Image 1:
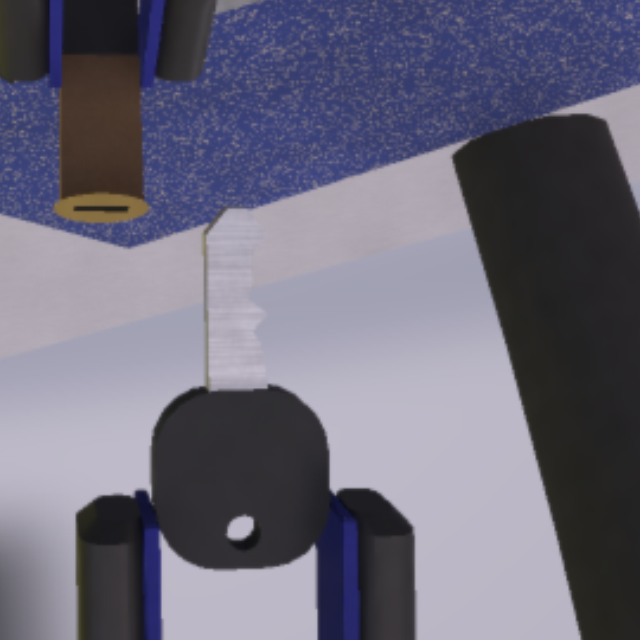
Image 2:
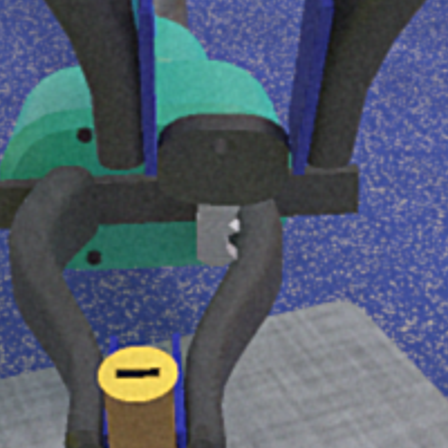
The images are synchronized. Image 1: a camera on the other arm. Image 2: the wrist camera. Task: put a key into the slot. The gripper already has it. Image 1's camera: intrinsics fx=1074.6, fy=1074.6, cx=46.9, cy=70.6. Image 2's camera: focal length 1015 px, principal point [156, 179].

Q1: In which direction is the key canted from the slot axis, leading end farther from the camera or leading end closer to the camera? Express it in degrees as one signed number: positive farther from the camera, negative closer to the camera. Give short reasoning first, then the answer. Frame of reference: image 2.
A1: If it were straight, the key would be seen about 54° from end-on
It's seen about 30° from end-on
Its rear end leans 54 - 30 = 24° closer to the camera, so its leading end points farther from the camera
Answer: +24
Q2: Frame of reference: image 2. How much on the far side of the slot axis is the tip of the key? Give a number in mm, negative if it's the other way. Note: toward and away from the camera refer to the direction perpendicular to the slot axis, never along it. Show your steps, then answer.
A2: Image 2: leading end at [216, 261], slot at [138, 373]
Image 1: leading end at [234, 207], slot at [101, 208]
Let g be the gap along the axis, d the offset away from image 2's camera, and s the offset to the right in image 2
s ≈ 14.6 mm
In image 2 it looks 18.7 mm out along the axis: 0.74 g + 0.67 d - 0.04 s = 18.7
In image 1 it looks 0.0 mm out along the axis: 0.95 g - 0.3 d + 0.02 s = 0.0
Solving: g = 6.5 mm, d = 21.6 mm
Answer: +21.6
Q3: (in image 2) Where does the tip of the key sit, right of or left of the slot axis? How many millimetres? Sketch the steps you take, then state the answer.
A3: Leading end at [216, 261], slot at [138, 373]
Gap along the axis ≈ 6.6 mm
Pushed straight in, it lands at [217, 290]
Its miss has a component of 82.8 px right
Scale that way ≈ 5.67 px/mm
Offset = 82.8 / 5.67 = 14.6 mm
Answer: 14.6 mm right
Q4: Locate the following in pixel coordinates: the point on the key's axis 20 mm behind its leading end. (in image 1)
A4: [237, 377]
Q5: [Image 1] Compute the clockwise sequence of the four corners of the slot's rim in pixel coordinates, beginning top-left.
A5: [74, 205], [129, 206], [127, 211], [73, 210]
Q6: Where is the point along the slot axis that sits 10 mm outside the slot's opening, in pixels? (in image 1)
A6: [102, 279]
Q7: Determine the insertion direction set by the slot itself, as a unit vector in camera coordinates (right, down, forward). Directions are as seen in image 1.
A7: [0.01, -0.91, 0.42]
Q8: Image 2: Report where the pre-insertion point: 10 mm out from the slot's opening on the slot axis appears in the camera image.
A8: [134, 327]
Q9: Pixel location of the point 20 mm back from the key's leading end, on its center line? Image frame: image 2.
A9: [220, 201]
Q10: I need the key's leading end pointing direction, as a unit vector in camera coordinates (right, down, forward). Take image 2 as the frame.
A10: [0.02, 0.57, 0.82]
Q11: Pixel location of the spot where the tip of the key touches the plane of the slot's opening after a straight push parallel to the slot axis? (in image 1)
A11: [231, 155]
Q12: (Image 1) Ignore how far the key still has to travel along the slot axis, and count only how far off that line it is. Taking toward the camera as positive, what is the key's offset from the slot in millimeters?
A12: 19.6 mm
